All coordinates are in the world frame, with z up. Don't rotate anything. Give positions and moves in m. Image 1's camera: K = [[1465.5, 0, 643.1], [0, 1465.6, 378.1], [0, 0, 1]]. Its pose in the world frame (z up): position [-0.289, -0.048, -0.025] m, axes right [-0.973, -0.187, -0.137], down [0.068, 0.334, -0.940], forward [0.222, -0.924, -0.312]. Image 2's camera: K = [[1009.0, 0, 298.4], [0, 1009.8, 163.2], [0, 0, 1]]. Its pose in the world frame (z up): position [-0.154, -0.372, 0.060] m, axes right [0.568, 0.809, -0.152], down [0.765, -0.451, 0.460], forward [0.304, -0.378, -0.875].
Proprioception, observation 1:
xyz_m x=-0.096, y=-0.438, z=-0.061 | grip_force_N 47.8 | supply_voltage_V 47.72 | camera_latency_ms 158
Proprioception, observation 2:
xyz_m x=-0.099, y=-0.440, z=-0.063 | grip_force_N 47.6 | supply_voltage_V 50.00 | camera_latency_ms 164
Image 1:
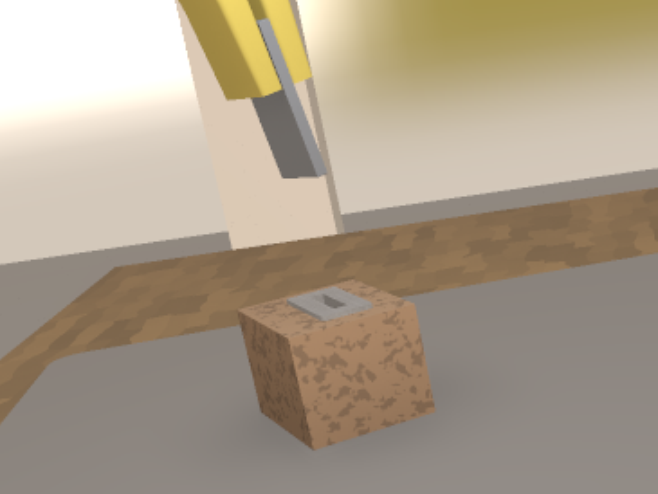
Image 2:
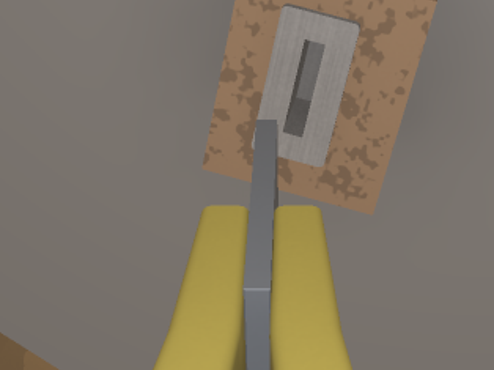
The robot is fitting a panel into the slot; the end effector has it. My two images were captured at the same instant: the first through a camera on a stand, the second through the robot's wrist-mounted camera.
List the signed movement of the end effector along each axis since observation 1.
x=-0.003, y=-0.002, z=-0.002
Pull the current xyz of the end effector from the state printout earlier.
x=-0.099, y=-0.440, z=-0.063
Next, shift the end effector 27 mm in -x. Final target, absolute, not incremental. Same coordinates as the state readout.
x=-0.126, y=-0.440, z=-0.063
